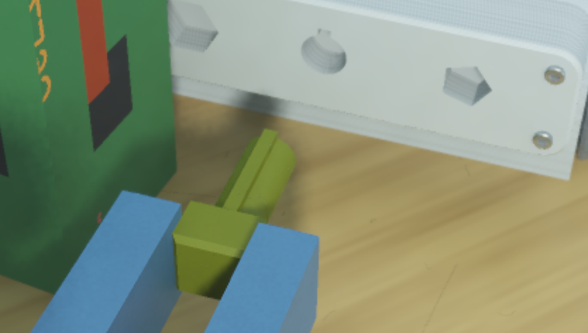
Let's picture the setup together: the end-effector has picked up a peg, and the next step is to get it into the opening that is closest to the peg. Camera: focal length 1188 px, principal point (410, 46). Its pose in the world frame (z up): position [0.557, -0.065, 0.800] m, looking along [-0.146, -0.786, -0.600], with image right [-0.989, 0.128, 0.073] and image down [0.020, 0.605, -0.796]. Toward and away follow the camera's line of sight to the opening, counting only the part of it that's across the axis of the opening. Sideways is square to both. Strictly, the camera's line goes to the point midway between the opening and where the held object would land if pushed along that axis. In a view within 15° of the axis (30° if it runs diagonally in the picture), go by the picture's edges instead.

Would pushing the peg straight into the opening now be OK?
Yes. It's lined up and straight, so push it straight in.
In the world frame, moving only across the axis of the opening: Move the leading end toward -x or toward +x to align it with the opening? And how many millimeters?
-x, 0.1 mm
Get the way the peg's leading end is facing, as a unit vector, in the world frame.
[-0.36, -0.93, 0.00]
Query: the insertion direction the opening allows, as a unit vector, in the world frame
[-0.36, -0.93, 0.00]
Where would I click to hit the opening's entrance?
(323, 55)
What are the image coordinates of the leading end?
(271, 155)
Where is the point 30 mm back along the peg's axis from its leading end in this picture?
(211, 271)
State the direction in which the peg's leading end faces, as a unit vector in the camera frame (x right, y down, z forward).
[0.24, -0.57, 0.78]
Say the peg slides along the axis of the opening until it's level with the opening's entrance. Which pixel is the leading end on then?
(323, 54)
